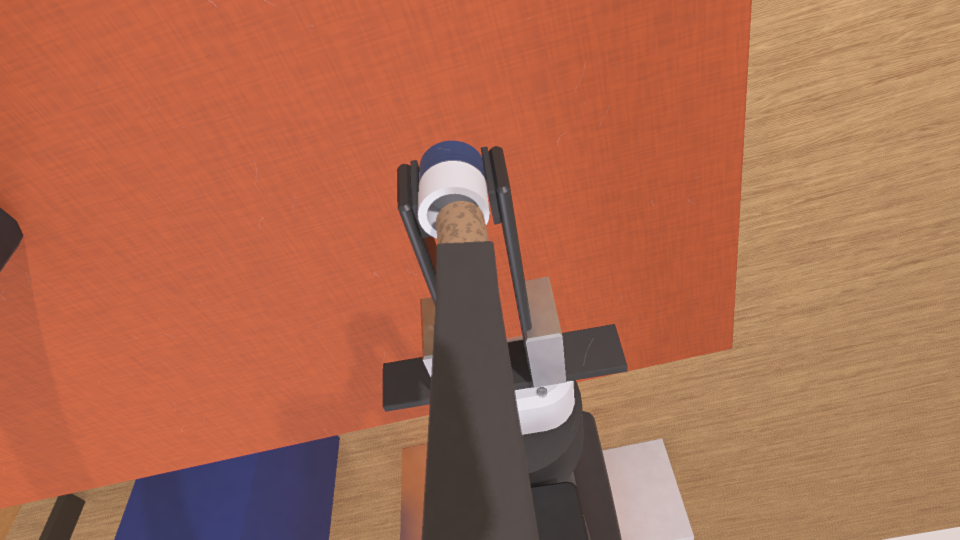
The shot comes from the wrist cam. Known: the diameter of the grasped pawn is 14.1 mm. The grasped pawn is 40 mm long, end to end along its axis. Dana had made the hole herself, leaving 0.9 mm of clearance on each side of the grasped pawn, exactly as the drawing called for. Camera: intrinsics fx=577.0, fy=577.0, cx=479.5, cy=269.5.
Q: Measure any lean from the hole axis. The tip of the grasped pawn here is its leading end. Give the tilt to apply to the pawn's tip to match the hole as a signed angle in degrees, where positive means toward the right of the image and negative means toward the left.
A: +3°
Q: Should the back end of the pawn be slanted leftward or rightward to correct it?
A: It should be slanted leftward.
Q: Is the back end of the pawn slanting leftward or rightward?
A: It slants rightward.
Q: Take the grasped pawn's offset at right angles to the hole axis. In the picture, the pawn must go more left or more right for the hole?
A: More left
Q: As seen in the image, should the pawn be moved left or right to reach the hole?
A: Left
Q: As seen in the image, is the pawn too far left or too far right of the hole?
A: Too far right
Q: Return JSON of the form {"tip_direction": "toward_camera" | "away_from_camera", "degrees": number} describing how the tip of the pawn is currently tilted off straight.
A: {"tip_direction": "away_from_camera", "degrees": 4}
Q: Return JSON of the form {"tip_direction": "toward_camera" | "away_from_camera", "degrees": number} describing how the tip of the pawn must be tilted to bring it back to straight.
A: {"tip_direction": "toward_camera", "degrees": 4}
